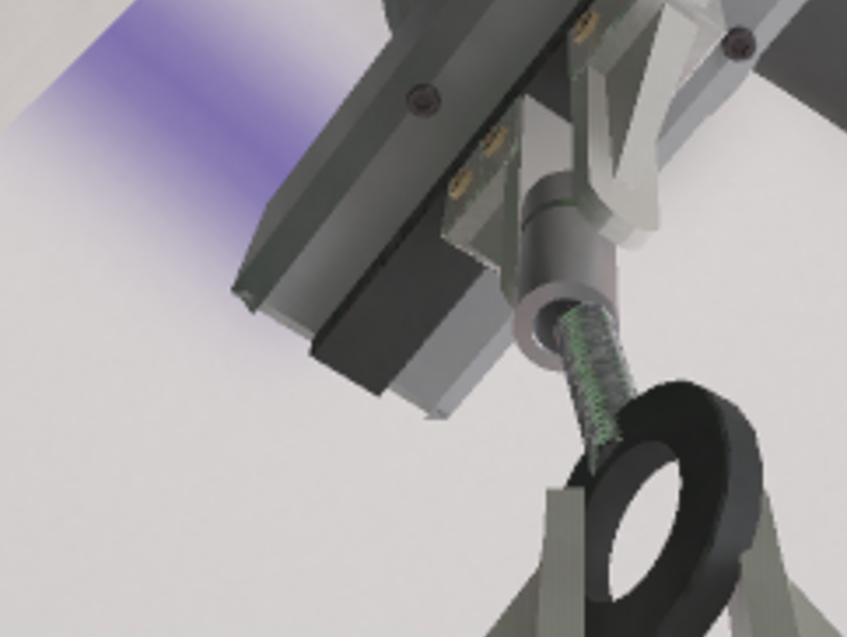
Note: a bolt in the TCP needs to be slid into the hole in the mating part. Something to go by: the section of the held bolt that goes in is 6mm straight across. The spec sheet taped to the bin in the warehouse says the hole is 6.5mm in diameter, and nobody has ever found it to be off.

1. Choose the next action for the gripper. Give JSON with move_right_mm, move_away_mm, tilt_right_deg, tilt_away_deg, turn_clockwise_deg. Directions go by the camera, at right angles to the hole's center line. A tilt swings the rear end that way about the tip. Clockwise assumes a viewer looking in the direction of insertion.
{"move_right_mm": -1.8, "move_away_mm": 1.9, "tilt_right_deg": -9, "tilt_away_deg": -1, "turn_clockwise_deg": 0}
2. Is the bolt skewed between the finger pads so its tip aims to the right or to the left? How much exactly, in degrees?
9° left
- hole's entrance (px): [565, 327]
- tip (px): [583, 326]
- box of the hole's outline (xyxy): [533, 299, 598, 355]
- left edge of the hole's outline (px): [533, 327]
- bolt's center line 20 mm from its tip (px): [621, 454]
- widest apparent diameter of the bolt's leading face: 59 px
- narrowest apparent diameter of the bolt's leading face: 49 px
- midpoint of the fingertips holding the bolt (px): [654, 513]
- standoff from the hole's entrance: 2.8 mm
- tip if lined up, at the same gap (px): [565, 343]
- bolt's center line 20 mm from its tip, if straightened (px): [584, 452]
